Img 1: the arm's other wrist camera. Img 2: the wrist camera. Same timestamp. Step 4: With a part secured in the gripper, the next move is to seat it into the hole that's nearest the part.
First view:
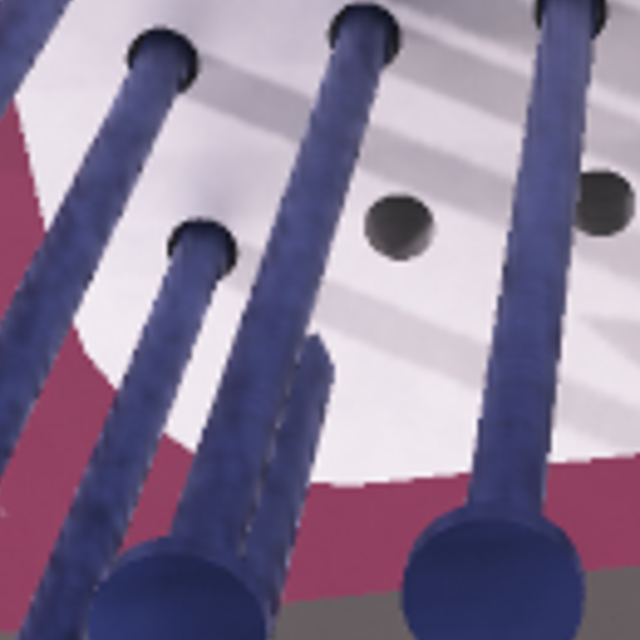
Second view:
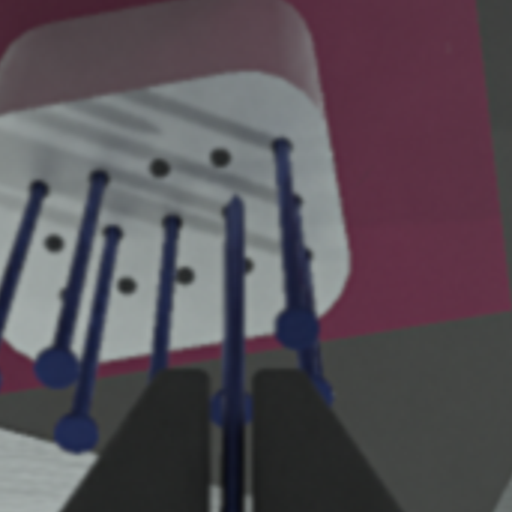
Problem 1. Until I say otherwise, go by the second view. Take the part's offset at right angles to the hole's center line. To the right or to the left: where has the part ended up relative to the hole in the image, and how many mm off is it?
To the right, 2.2 mm
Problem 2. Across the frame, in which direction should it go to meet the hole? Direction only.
left
